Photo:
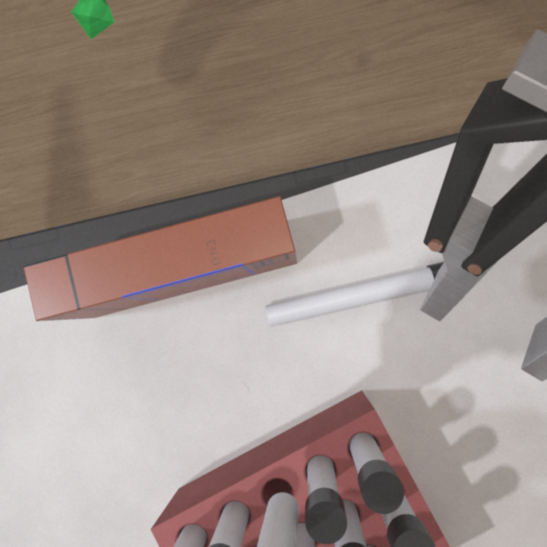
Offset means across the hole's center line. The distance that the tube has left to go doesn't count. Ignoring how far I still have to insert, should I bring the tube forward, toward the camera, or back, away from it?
I should bring it back.
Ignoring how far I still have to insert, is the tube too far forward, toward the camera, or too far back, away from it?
It's too far forward.
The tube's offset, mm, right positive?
2.9 mm
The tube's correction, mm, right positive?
-2.9 mm
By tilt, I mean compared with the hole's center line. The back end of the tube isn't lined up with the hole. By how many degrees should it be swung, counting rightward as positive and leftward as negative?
+2°
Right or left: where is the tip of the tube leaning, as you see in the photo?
right
